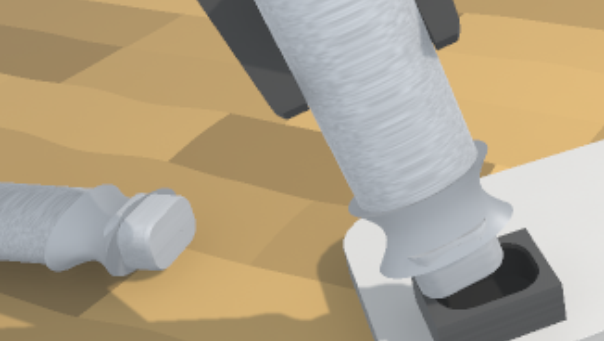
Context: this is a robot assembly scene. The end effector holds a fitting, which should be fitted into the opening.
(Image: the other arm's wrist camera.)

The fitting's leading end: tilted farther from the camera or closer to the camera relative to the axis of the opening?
Farther
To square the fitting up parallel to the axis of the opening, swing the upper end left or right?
Right
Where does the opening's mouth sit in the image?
(483, 275)
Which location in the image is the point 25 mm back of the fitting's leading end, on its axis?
(406, 151)
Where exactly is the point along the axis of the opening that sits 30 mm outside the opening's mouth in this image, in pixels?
(458, 120)
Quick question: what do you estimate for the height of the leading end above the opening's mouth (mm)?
2.1
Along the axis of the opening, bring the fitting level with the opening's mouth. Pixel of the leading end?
(462, 277)
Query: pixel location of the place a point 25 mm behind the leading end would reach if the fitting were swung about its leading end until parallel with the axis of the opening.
(437, 138)
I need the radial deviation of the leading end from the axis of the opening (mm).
3.6
